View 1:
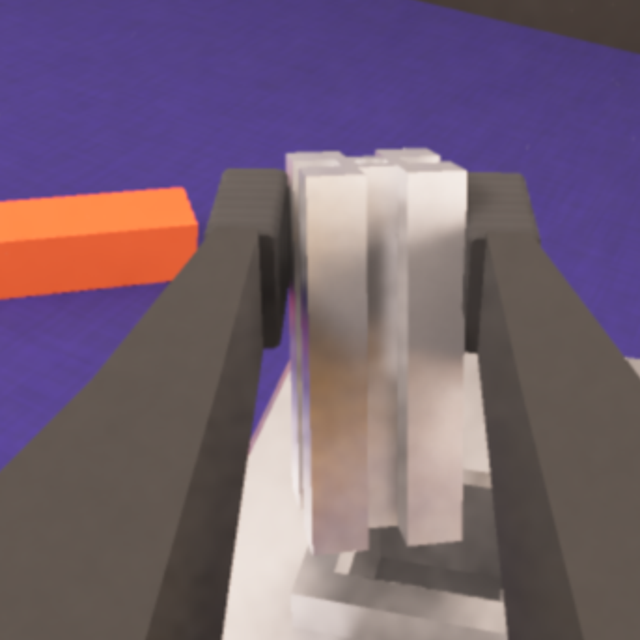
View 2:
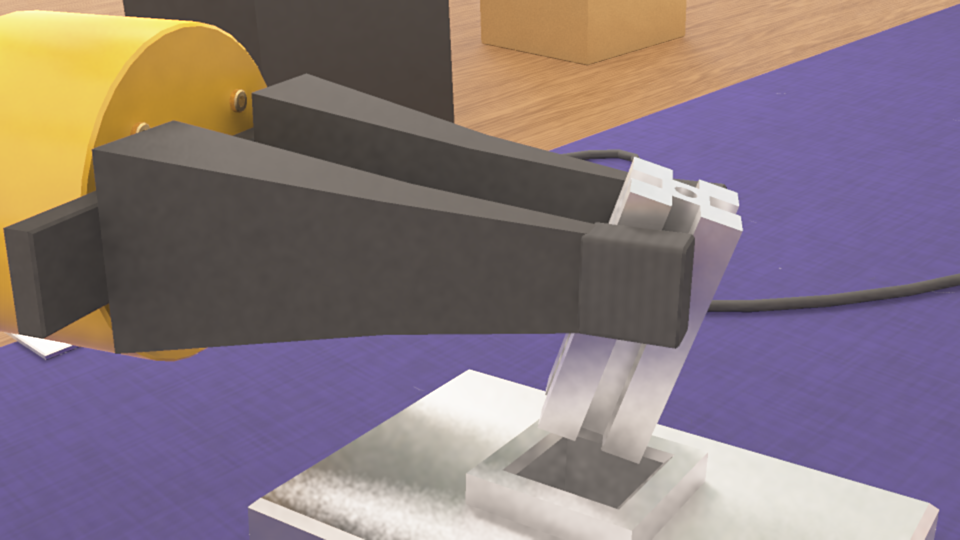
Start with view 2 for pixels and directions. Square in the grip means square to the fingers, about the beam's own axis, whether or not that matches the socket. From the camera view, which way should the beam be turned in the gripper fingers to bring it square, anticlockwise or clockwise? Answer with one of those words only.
clockwise
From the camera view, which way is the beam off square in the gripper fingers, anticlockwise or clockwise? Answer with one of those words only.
anticlockwise
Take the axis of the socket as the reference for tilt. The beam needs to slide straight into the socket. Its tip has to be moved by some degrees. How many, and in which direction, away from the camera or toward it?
4.2 degrees, toward the camera.
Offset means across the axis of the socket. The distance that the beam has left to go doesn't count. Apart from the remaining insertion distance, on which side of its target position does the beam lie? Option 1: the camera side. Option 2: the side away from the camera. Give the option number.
2
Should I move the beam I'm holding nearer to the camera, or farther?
I should move it nearer.
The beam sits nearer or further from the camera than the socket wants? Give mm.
Further, 9.3 mm.
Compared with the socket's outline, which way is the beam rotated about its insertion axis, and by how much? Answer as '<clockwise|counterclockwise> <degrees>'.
counterclockwise 24.2
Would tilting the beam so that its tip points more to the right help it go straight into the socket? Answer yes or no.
yes
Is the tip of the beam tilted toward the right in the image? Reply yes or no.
no
